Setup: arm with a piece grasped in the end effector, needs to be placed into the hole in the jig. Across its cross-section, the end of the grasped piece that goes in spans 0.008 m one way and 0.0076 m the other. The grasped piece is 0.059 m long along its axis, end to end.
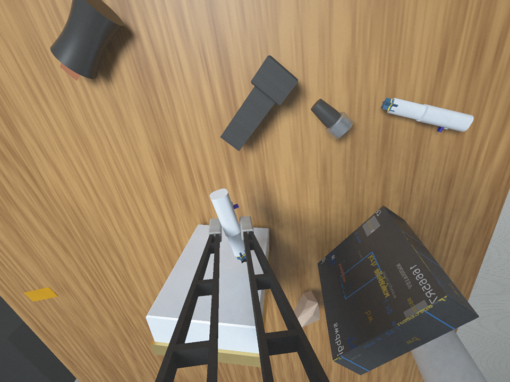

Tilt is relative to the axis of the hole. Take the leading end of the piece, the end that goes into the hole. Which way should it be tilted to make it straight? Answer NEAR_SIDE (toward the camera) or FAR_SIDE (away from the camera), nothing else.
NEAR_SIDE
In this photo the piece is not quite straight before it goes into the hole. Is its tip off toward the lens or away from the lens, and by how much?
Away from the lens, 3°
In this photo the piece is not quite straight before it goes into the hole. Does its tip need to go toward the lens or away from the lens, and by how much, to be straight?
Toward the lens, 3°
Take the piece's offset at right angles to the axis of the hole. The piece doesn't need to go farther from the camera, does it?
Yes, it does.
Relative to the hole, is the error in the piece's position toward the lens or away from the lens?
Toward the lens
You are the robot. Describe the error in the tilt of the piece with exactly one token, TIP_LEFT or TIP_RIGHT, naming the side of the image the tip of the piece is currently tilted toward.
TIP_RIGHT
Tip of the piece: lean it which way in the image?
Left
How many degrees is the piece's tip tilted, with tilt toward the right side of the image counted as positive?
13°
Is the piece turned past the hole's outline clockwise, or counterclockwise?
counterclockwise
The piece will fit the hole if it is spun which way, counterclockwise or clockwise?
clockwise
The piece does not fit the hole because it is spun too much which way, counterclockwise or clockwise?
counterclockwise
